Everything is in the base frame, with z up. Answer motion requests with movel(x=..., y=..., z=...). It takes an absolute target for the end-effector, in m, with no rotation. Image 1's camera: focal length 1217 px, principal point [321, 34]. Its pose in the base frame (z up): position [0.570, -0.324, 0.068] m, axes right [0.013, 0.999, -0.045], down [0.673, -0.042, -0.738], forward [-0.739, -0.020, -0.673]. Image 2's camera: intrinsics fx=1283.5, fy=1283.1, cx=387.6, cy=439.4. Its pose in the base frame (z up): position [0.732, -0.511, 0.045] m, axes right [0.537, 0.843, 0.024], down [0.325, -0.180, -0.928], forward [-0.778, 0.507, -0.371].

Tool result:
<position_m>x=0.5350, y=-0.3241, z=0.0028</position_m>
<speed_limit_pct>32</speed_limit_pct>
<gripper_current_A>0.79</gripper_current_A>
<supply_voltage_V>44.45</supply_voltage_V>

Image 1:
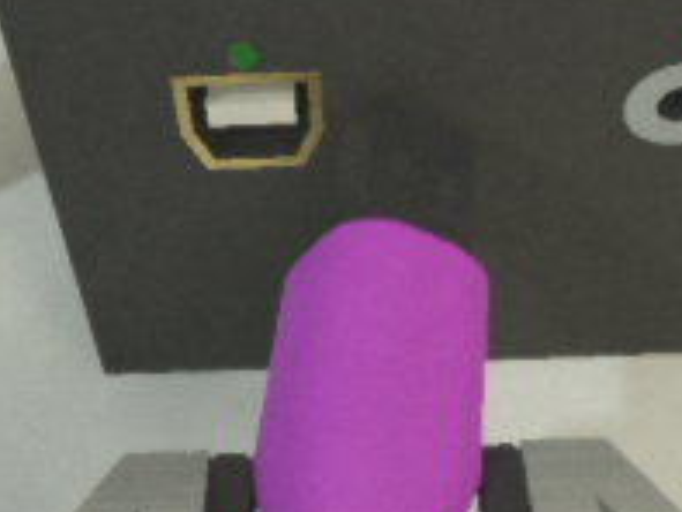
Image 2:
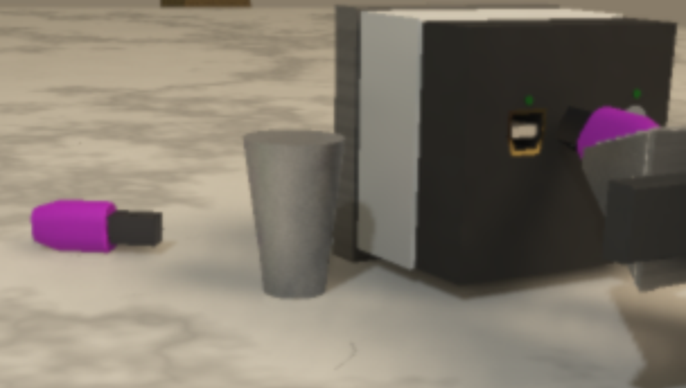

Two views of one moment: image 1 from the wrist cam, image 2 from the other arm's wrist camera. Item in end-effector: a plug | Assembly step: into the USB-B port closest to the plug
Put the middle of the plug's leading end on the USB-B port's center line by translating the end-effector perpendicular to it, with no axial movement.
movel(x=0.5350, y=-0.3349, z=0.0026)
